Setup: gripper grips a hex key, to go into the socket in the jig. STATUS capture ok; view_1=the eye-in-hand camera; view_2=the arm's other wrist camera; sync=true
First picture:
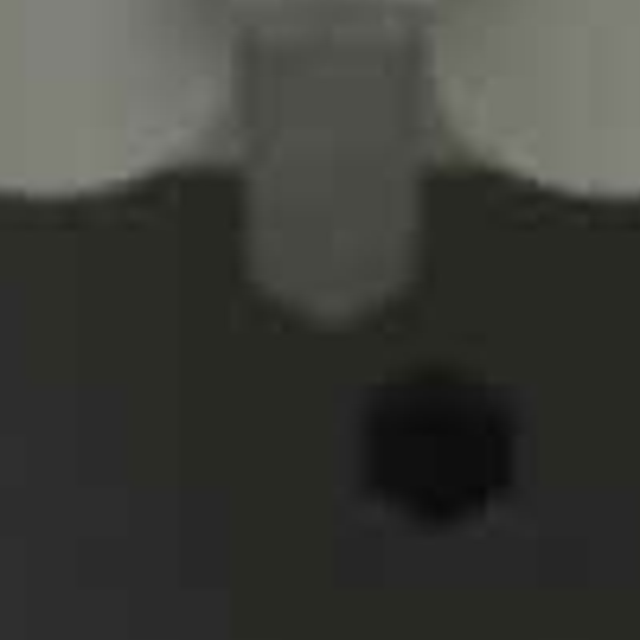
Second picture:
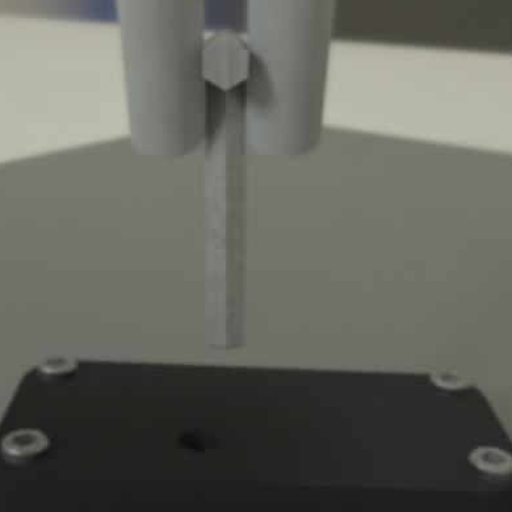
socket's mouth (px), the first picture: (438, 443)
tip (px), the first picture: (332, 243)
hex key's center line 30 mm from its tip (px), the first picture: (332, 9)
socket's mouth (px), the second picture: (198, 440)
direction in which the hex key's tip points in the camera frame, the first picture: [0.00, 0.23, 0.97]
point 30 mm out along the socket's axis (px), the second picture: (206, 246)
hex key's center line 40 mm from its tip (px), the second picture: (225, 55)
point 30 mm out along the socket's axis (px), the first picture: (419, 276)

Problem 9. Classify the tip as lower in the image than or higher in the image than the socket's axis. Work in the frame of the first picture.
higher

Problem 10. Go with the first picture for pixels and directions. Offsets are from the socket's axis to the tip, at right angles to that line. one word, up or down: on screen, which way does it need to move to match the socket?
down
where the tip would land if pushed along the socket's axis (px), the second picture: (220, 454)
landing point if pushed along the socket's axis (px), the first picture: (351, 343)

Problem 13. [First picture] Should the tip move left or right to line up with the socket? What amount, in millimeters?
right, 3.3 mm

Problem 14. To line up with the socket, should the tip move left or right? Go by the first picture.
right
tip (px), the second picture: (225, 341)
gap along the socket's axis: 17.5 mm

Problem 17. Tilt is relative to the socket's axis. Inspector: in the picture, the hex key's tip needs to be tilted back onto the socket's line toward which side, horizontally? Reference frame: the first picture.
Right

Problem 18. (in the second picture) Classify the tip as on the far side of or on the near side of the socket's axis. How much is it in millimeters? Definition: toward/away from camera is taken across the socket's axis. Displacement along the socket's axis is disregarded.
near side, 3.9 mm

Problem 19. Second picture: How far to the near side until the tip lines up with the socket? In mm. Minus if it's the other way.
-3.9
